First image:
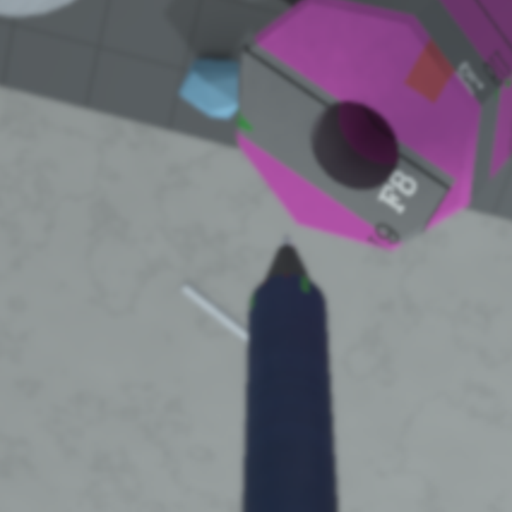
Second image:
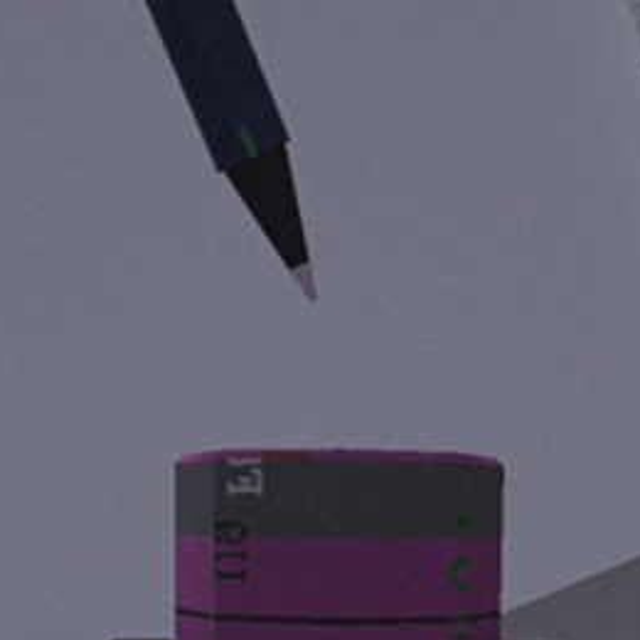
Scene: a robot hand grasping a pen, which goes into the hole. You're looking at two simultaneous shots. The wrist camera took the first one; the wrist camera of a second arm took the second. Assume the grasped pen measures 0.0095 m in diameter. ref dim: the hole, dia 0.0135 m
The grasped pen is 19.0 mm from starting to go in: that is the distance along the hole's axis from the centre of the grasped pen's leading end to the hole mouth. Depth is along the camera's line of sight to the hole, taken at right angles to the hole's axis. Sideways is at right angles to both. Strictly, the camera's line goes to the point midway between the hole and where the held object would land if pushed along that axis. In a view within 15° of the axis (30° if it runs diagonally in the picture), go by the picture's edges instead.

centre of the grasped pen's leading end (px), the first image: (286, 237)
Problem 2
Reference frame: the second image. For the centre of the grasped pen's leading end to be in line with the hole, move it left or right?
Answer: right
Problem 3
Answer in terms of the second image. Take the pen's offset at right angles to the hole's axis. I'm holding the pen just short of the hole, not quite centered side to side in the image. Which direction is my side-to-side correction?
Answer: Rightward.
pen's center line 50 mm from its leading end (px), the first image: (289, 471)
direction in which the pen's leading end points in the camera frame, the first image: [0.00, -0.45, 0.89]
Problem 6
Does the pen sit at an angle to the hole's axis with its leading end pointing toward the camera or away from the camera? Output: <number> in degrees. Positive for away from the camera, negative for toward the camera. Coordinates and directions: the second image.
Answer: 12
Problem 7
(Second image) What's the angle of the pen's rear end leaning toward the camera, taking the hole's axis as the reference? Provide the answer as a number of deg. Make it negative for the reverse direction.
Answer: 12
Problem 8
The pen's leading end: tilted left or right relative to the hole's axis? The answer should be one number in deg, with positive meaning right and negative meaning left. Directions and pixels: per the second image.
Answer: 24
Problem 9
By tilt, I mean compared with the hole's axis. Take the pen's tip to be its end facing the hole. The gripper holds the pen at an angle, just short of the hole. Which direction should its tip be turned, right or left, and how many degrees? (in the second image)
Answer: Left, 24 degrees
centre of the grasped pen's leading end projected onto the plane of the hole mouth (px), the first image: (346, 180)
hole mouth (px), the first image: (354, 146)
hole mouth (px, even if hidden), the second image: (323, 456)
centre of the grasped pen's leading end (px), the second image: (314, 300)
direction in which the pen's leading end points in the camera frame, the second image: [0.39, 0.87, 0.29]
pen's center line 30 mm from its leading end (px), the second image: (211, 55)
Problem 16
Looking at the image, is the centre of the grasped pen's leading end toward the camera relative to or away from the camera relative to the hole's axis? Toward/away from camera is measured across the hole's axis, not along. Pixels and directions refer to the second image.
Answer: away
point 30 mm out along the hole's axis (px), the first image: (254, 238)
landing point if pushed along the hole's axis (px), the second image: (312, 458)
